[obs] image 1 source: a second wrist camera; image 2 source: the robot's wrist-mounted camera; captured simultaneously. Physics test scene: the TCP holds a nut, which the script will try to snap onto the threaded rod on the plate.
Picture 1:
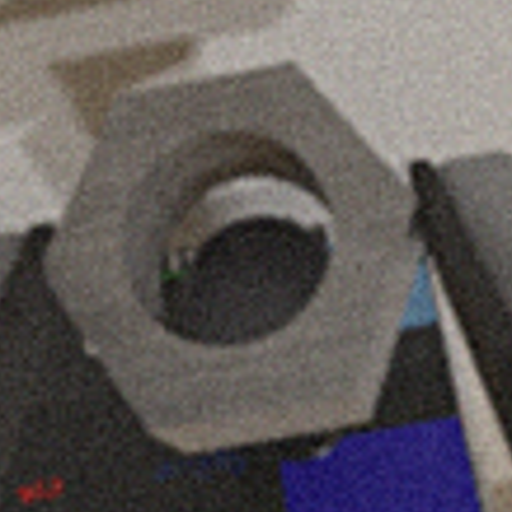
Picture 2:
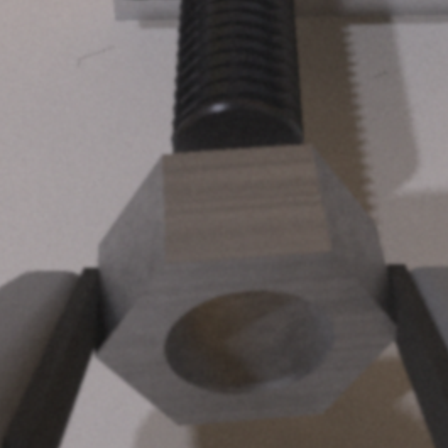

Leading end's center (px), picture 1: (253, 274)
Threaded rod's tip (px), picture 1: (262, 296)
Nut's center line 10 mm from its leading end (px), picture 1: (234, 245)
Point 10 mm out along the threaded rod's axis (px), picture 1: (253, 270)
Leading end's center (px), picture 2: (238, 232)
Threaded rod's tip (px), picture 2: (238, 153)
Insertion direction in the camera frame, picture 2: [-0.01, -0.58, 0.81]
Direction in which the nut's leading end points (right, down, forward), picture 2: [-0.08, -0.58, 0.81]
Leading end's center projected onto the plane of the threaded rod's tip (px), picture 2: (237, 148)
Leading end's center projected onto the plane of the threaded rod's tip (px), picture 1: (264, 306)

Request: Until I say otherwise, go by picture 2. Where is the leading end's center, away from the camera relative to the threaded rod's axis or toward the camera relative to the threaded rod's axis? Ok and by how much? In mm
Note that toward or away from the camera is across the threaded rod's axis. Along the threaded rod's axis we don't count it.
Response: 1 mm toward

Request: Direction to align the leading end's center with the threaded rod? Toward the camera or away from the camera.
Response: Away

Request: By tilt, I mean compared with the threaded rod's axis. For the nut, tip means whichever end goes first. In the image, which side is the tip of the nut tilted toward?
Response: Left

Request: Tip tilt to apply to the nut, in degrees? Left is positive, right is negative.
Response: -4°
